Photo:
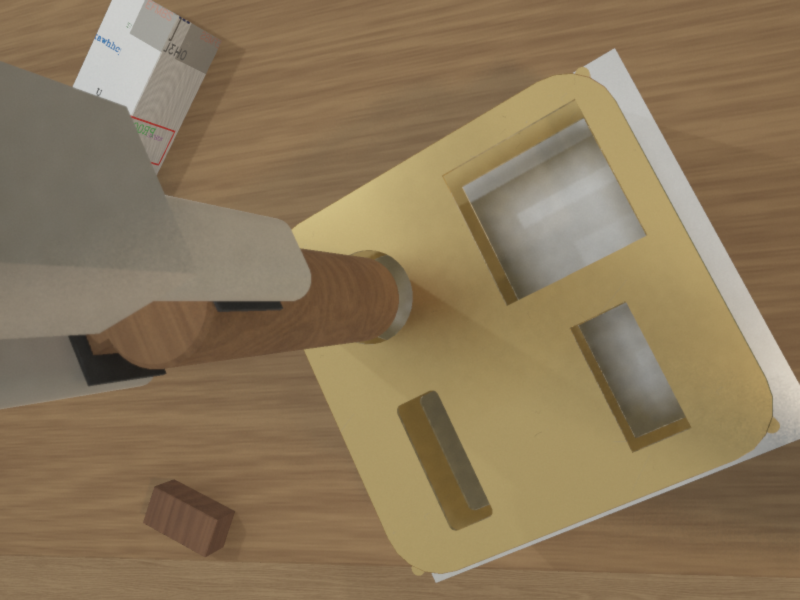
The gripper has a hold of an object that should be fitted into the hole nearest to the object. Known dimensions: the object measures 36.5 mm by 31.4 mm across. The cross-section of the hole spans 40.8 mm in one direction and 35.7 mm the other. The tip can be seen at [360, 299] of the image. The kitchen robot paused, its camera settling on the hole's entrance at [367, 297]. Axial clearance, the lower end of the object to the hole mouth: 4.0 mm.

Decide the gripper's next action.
It's lined up and straight, so slide it straight in.

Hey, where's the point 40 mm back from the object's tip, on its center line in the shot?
[312, 299]

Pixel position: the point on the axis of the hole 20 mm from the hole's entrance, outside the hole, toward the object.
[346, 297]

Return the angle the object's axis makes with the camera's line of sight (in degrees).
23 degrees

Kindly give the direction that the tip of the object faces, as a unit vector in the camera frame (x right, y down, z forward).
[0.32, 0.00, 0.95]

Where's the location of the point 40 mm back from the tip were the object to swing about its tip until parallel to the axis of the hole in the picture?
[312, 299]

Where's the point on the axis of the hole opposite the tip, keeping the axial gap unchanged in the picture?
[363, 297]

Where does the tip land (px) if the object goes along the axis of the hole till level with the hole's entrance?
[364, 299]
